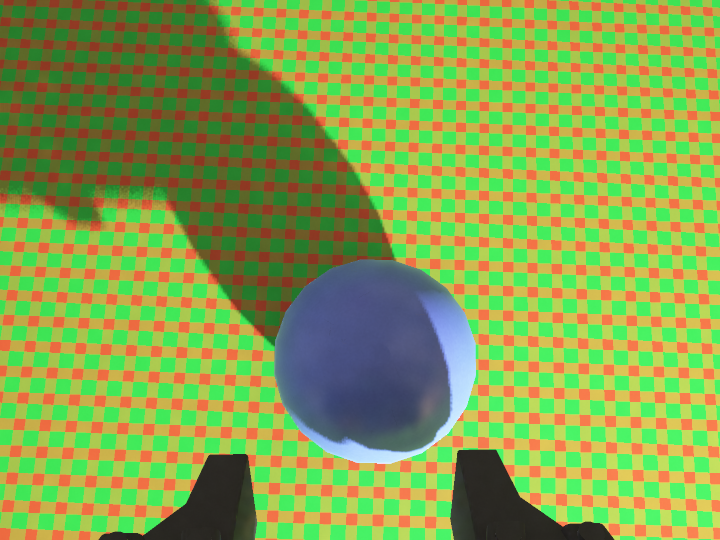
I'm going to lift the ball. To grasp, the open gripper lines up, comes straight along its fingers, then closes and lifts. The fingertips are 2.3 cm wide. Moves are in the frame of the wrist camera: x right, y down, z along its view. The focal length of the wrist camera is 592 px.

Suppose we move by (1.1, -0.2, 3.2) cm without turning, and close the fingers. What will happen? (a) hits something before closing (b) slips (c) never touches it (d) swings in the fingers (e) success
a

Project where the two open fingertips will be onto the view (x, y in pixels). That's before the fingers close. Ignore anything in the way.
(314, 440) and (475, 437)
